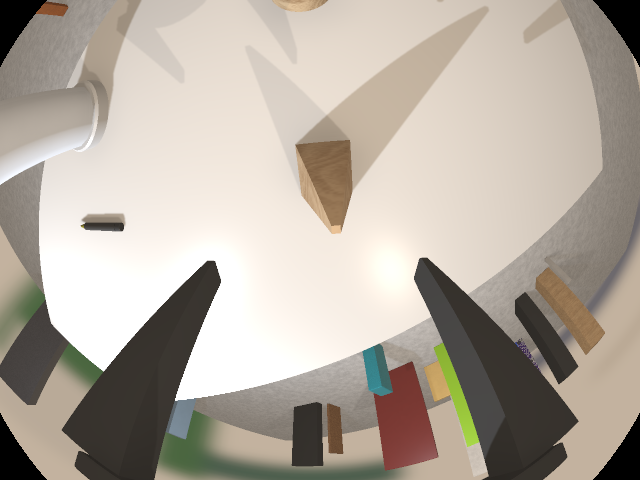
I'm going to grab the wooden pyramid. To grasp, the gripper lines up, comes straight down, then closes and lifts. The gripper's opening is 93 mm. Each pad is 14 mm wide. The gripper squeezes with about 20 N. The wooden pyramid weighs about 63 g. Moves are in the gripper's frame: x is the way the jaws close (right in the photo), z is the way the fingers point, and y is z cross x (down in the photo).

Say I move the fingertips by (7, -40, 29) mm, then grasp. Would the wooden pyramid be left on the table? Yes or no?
Yes
